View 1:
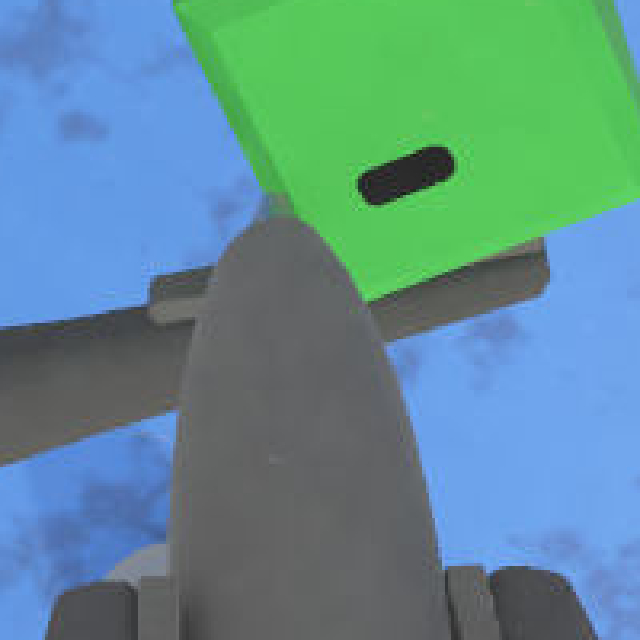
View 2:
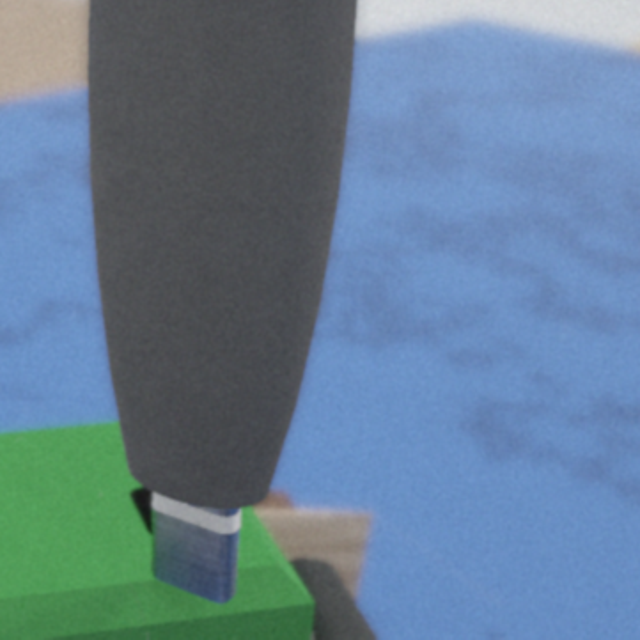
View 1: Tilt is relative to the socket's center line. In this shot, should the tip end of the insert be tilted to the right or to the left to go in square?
It should be tilted to the right.
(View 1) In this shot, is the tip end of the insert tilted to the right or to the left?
It's tilted to the left.
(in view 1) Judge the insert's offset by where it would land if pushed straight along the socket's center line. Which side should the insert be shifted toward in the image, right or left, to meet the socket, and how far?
Right, 9 mm
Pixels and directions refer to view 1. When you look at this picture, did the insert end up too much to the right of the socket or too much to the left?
left
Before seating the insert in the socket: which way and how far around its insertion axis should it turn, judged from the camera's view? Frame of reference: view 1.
clockwise 41°
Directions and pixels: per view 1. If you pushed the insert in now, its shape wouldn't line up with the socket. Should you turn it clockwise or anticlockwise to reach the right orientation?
Turn it clockwise.
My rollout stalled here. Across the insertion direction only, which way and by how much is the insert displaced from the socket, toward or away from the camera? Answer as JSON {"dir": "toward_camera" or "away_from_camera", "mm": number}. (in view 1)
{"dir": "away_from_camera", "mm": 4}
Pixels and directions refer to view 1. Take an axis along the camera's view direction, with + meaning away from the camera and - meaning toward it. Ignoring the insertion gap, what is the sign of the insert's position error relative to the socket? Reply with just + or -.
+
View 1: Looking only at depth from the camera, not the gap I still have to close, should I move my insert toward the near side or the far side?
Toward the near side.
